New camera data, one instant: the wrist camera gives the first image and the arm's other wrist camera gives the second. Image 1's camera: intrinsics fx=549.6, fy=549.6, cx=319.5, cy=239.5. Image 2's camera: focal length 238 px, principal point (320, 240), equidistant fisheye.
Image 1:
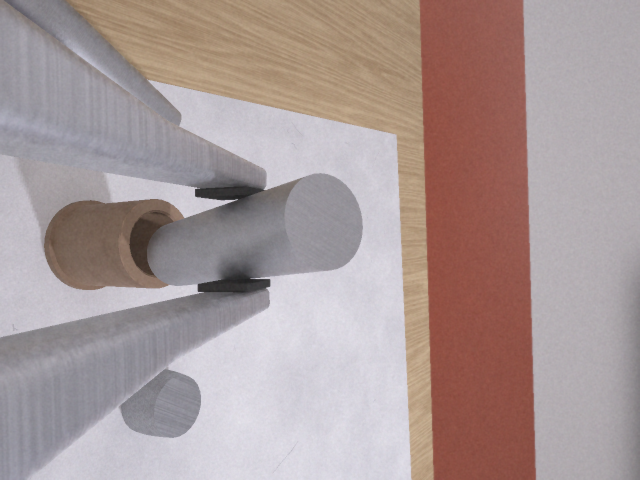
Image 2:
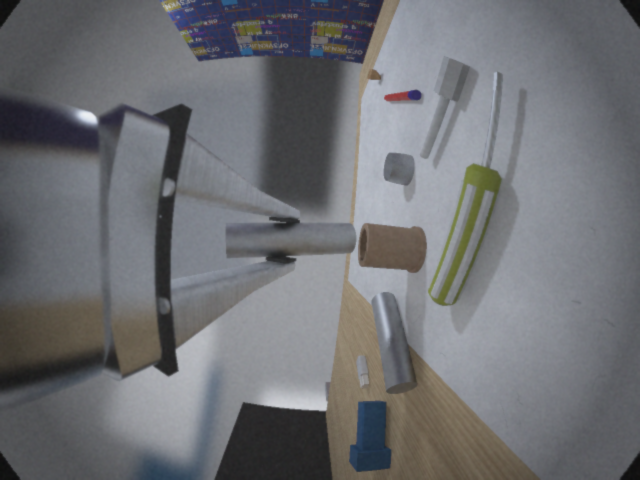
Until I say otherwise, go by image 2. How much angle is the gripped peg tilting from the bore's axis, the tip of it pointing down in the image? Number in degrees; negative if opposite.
-6
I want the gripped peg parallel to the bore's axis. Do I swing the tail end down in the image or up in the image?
Up
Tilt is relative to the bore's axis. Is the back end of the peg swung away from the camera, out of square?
No
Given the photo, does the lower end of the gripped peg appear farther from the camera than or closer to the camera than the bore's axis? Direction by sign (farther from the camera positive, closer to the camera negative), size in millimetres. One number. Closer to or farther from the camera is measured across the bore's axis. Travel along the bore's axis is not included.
0
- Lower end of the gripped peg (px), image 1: (178, 254)
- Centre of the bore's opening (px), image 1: (158, 243)
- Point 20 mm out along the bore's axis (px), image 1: (193, 242)
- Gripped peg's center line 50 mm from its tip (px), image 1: (242, 239)
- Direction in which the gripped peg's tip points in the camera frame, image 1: [-0.60, 0.11, 0.79]
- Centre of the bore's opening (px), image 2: (362, 244)
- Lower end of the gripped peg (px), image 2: (348, 238)
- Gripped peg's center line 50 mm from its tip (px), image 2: (285, 239)
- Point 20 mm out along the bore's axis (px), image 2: (337, 242)
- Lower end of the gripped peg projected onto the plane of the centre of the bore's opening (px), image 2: (363, 239)
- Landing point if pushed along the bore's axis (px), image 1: (158, 254)
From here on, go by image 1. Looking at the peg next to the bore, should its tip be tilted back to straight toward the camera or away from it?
Its tip should be tilted back toward the camera.
